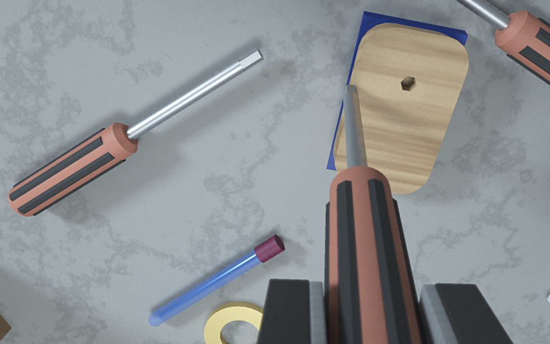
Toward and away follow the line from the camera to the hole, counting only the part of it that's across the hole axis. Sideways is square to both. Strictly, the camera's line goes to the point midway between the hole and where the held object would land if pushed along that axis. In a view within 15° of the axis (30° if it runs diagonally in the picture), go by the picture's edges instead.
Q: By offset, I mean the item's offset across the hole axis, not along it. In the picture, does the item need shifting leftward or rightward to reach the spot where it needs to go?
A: It needs shifting rightward.
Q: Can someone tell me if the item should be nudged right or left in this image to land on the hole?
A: It should be nudged right.
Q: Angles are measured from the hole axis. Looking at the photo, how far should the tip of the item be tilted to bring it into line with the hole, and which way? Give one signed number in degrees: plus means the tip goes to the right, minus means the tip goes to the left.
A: -6°
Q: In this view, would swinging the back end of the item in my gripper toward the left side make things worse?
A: Yes
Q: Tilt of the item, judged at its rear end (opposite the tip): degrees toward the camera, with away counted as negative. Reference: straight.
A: -4°
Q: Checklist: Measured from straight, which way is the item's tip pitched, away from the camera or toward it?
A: The tip is pitched 4° toward the camera.
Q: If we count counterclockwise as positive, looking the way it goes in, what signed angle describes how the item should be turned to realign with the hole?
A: -10°
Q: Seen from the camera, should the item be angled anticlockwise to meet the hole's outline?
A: No
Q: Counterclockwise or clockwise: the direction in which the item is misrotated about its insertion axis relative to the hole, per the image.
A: counterclockwise
